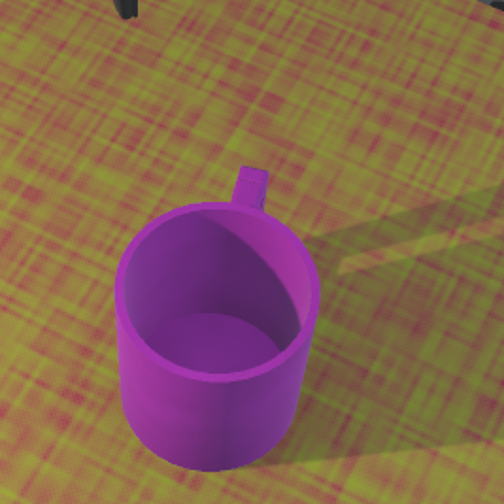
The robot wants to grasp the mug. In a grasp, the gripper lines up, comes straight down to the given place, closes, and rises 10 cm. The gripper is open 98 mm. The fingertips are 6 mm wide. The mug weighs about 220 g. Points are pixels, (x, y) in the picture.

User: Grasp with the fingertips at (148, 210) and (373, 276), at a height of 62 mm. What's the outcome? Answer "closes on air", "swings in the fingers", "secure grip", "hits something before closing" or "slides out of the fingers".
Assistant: secure grip
